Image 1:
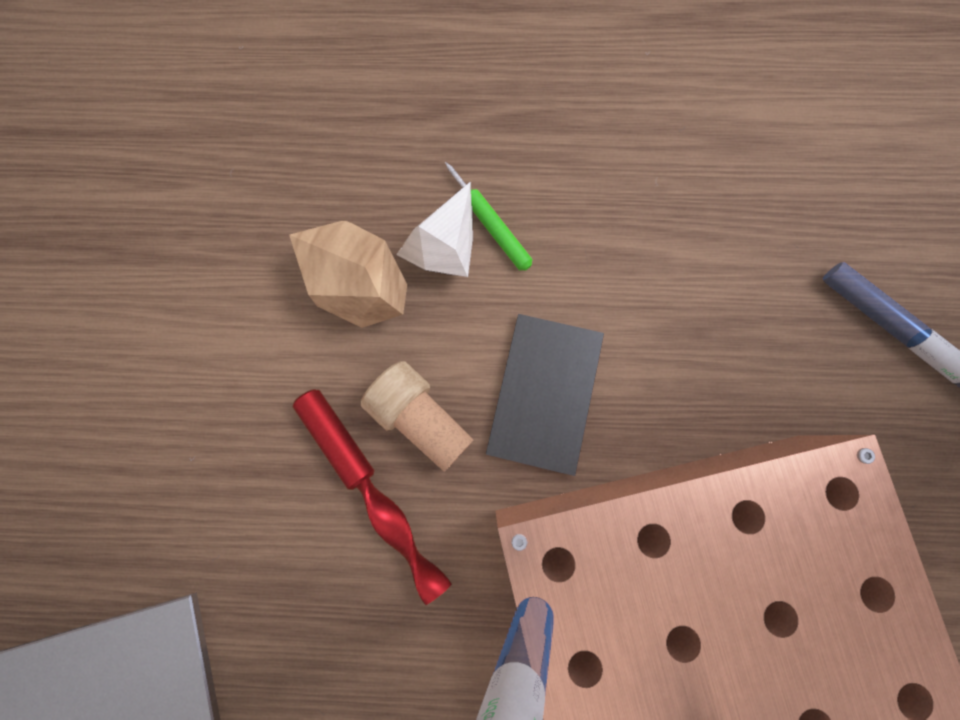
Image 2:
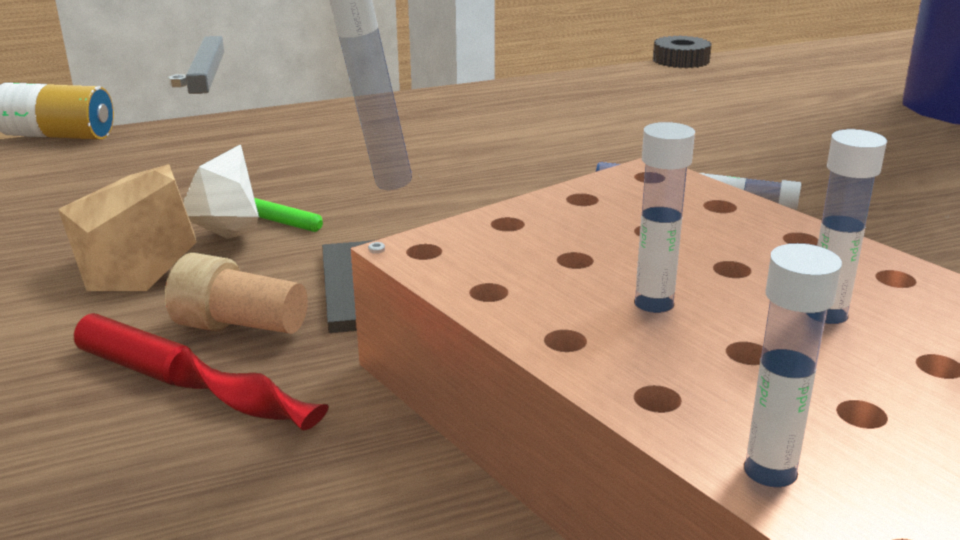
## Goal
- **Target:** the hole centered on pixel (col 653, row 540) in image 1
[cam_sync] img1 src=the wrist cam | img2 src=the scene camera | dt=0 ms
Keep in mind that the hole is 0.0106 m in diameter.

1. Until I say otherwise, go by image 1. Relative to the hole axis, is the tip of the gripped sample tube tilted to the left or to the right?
Right
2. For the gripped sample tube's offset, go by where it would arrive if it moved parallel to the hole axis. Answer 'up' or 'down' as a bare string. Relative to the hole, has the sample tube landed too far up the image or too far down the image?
down
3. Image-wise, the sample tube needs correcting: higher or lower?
Higher
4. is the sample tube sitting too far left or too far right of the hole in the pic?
too far left
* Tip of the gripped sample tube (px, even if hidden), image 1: x=534, y=616
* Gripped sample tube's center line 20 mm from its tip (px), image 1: x=527, y=645
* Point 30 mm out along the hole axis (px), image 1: x=693, y=564
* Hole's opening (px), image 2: x=507, y=224
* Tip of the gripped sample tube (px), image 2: x=394, y=182
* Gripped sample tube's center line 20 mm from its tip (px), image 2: x=377, y=113
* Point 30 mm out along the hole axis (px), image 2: x=508, y=130
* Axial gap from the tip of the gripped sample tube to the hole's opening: 26 mm
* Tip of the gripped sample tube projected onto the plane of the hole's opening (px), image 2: x=399, y=267
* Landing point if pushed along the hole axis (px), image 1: x=526, y=587
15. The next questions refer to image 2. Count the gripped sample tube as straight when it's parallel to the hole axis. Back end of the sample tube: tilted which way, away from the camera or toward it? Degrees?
Toward the camera, 3°
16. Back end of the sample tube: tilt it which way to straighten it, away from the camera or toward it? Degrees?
Away from the camera, 3°
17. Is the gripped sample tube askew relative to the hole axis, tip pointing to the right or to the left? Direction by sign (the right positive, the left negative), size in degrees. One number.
10
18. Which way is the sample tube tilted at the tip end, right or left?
Right
